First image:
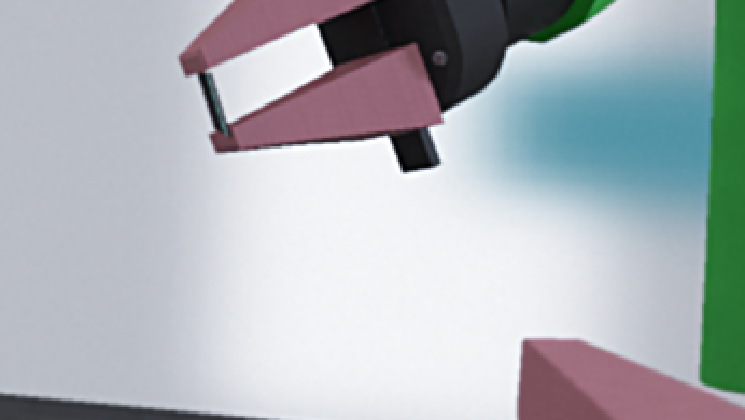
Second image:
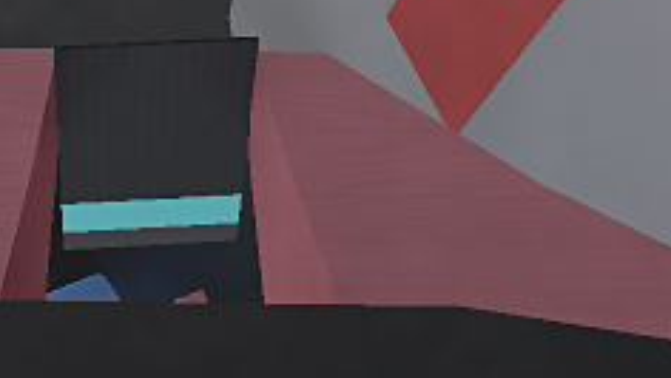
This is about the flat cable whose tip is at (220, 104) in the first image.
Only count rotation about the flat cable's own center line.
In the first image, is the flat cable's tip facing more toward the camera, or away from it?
toward
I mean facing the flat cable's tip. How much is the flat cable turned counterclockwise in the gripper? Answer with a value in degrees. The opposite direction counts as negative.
-4.3
